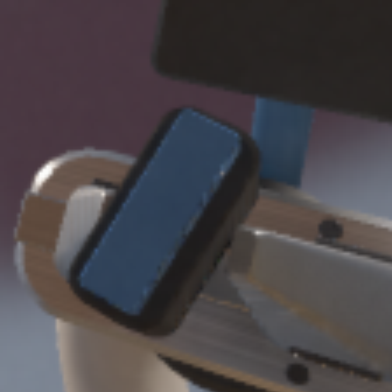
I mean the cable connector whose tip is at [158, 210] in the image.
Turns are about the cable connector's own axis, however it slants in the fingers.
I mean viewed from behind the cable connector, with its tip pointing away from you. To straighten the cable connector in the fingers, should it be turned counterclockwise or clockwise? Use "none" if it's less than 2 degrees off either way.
Clockwise

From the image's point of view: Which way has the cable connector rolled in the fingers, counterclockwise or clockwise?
Clockwise

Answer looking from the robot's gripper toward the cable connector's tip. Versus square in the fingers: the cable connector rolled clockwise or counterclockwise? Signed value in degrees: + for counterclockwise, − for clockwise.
16

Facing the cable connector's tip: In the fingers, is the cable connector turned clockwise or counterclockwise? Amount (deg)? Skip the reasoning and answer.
Clockwise, 16 degrees
